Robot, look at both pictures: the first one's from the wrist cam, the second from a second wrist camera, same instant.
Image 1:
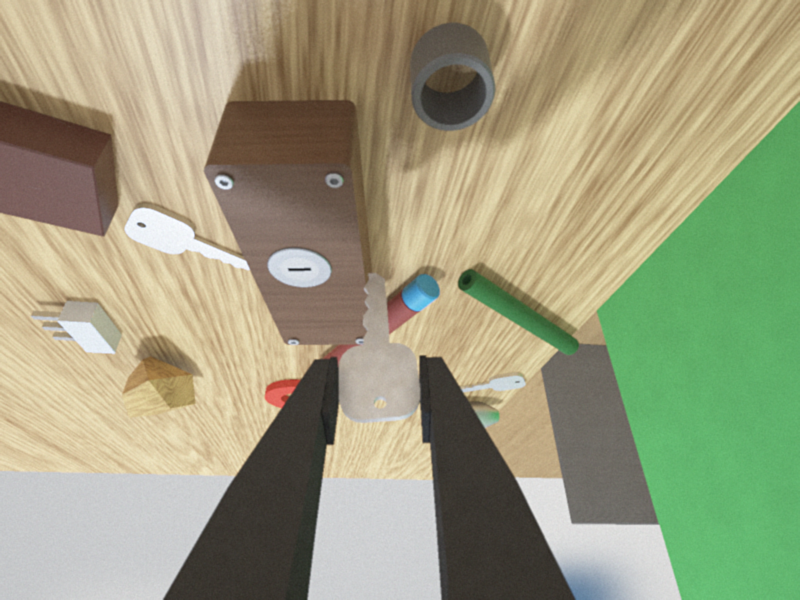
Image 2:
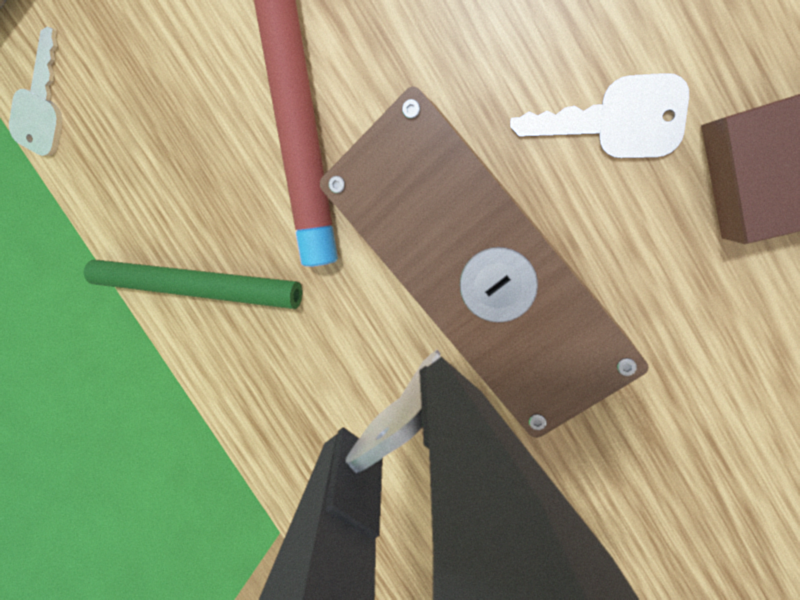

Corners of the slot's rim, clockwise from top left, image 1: x=287, y=267, x=310, y=267, x=311, y=271, x=288, y=271
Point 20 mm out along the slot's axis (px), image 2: x=494, y=300
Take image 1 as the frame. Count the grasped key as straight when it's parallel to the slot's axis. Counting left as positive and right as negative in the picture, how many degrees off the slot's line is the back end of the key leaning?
-4.1°
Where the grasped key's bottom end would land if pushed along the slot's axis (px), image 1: x=372, y=261
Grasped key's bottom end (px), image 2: x=436, y=353
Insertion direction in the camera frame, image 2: [0.24, -0.24, 0.94]
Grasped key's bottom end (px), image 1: x=372, y=274
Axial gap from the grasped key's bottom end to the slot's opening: 6.4 mm
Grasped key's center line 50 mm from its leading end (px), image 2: x=386, y=439
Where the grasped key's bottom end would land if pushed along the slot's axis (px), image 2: x=439, y=347
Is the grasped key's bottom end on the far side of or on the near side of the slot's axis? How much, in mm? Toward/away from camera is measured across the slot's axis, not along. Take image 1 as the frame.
Near side, 9.3 mm
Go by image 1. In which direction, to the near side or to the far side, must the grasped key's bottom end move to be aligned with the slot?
Far side
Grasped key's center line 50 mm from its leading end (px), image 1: x=380, y=404
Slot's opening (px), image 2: x=497, y=285
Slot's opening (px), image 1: x=299, y=269
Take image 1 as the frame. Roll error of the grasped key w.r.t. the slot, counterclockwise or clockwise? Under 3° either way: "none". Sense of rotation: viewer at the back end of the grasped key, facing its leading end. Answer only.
none
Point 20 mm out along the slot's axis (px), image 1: x=293, y=313
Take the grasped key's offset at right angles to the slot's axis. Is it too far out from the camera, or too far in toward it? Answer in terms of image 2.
Too far out from the camera, 26.9 mm.
